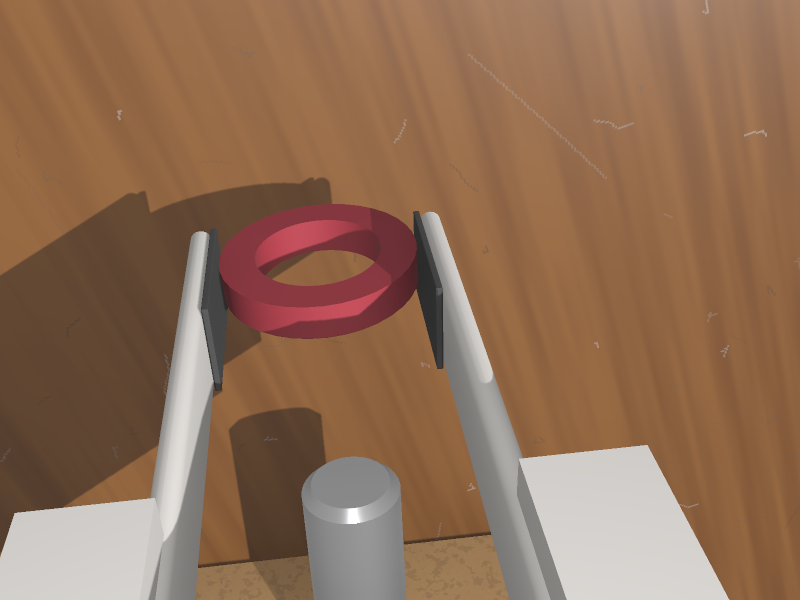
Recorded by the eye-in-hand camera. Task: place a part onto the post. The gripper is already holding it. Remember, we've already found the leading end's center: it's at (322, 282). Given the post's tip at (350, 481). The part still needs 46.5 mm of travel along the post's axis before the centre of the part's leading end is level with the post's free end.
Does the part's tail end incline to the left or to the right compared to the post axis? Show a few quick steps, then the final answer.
Leading end at (322, 282)
10 mm back along its center line: (315, 230)
If it were straight, that would be at (316, 227)
The difference has a component of 1.8 px to the left
At about 6.23 px/mm, that's 1.8 / 6.23 = 0.3 mm
Its tail end leans asin(0.3 / 10) = 2° that way, so its leading end points to the right
Final answer: left
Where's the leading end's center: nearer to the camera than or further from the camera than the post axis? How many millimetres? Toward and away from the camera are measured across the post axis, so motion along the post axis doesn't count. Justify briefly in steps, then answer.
Leading end at (322, 282), post at (350, 481)
Gap along the axis ≈ 46.5 mm
Pushed straight on, it lands at (341, 497)
Its miss has a component of 14.7 px nearer to the camera
Scale that way ≈ 3.39 px/mm
Offset = 14.7 / 3.39 = 4.3 mm
Final answer: nearer, 4.3 mm
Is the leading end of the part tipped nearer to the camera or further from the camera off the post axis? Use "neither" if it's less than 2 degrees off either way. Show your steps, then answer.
Leading end at (322, 282)
10 mm back along its center line: (315, 230)
If it were straight, that would be at (316, 227)
The difference has a component of 2.4 px nearer to the camera
At about 2.51 px/mm, that's 2.4 / 2.51 = 1.0 mm
Its tail end leans asin(1.0 / 10) = 6° that way, so its leading end points further from the camera
Final answer: further
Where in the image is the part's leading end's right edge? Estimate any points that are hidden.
(417, 271)
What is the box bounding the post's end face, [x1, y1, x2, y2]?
[311, 456, 389, 508]
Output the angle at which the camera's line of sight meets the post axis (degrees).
50 degrees
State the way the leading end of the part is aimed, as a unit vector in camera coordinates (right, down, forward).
[0.06, 0.82, 0.56]
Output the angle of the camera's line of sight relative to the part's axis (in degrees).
58 degrees
